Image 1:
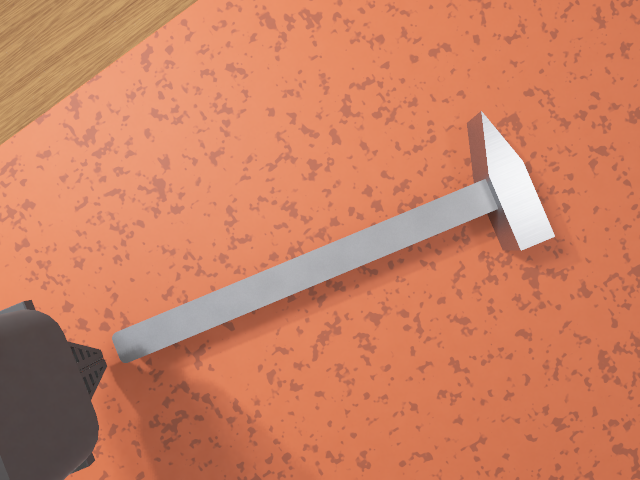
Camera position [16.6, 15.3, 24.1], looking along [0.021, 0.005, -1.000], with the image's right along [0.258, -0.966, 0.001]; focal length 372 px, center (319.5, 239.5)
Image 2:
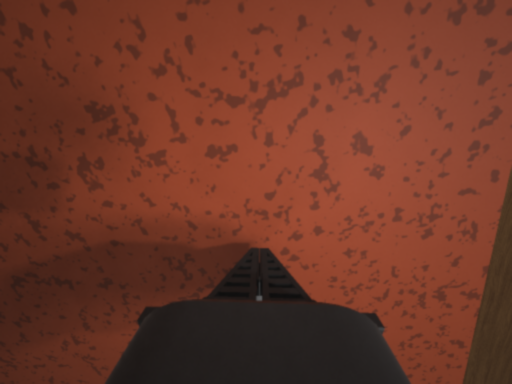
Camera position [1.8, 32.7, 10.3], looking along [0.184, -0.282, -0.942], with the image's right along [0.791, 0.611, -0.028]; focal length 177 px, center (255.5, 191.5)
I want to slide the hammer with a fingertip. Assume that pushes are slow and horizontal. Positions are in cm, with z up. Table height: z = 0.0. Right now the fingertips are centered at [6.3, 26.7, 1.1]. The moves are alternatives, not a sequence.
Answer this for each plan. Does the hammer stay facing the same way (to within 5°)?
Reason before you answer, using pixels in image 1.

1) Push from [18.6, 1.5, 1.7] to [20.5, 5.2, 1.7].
Center of mass: [473, 205]
Path: [548, 274] to [498, 227]
Looking along the push, its line passes 0.2 cm left of the center of mass.
That leaves almost no lever to turn it.
Answer: Yes.

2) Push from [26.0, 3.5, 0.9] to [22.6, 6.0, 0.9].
Center of mass: [473, 205]
Path: [539, 151] to [487, 193]
The line of the push goes through the center of mass.
That leaves almost no lever to turn it.
Answer: Yes.

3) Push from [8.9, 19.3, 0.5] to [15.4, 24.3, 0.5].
Center of mass: [473, 205]
Path: [225, 349] to [176, 229]
Looking along the push, its line passes 17.8 cm left of the center of mass.
Pushing on the left turns it clockwise.
Answer: No.
